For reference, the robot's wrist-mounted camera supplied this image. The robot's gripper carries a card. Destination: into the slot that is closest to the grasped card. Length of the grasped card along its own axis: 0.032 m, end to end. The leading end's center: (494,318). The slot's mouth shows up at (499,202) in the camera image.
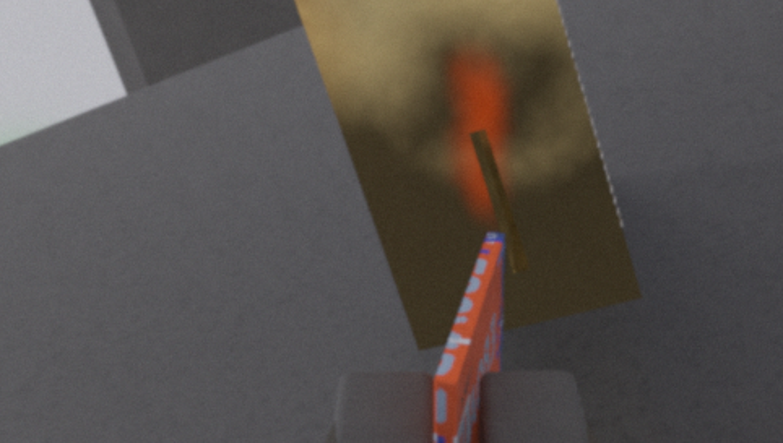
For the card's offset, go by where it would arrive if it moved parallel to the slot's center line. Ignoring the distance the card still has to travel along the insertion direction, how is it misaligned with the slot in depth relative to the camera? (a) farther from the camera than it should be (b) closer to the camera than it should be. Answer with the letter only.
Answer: a

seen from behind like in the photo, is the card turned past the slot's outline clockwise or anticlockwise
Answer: clockwise

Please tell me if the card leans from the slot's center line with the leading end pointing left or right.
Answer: right

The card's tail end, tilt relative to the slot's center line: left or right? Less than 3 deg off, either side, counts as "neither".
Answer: left
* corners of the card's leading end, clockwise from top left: (488,231), (505,233), (501,401), (485,399)
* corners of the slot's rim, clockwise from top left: (468,133), (485,128), (530,269), (513,273)
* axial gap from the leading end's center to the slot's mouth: 30.2 mm
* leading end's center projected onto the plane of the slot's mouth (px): (494,220)
